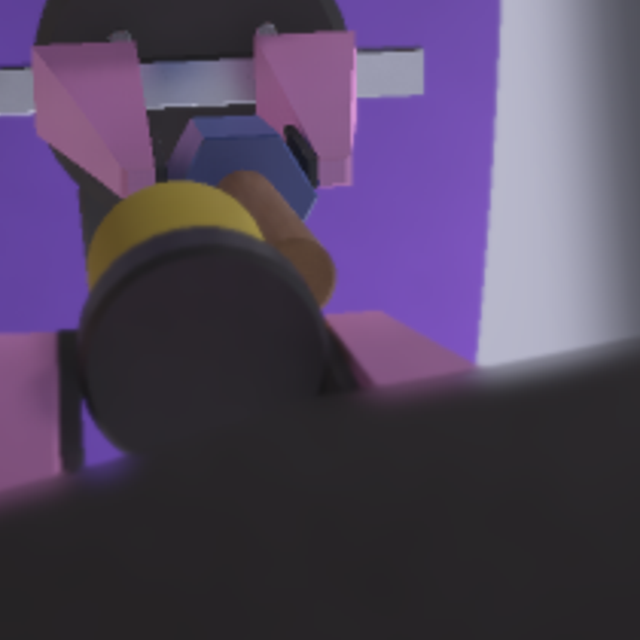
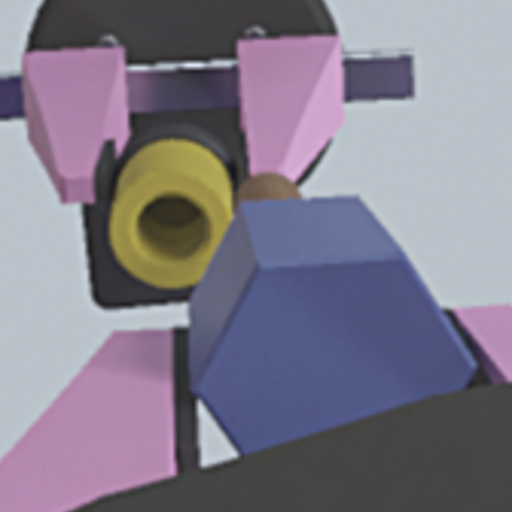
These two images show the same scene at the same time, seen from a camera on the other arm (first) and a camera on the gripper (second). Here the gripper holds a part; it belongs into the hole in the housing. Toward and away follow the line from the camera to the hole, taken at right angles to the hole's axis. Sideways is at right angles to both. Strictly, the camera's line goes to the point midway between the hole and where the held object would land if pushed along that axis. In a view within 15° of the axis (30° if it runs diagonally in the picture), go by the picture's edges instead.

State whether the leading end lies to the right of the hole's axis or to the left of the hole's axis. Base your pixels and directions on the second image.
right
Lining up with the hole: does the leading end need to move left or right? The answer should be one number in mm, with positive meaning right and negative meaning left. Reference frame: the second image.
-14.6
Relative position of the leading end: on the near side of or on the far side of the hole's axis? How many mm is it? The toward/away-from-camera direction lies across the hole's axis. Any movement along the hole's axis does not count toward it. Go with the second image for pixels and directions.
6.7 mm to the near side
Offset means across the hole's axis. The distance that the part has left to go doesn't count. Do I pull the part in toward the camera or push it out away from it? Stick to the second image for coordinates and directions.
Push it out away from the camera, 6.7 mm.
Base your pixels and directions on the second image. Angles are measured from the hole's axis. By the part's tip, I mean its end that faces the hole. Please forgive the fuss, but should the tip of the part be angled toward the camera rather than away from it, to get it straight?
Yes
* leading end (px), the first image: [295, 280]
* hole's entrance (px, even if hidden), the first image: [176, 266]
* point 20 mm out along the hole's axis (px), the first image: [161, 214]
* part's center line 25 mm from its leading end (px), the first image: [267, 237]
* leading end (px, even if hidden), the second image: [268, 205]
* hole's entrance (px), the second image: [170, 230]
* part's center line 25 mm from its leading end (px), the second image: [281, 240]
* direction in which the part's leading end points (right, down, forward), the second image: [0.00, -0.07, 1.00]
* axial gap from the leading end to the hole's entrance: 10.5 mm
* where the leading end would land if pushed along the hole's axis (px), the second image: [265, 186]
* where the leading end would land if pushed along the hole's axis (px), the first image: [312, 312]
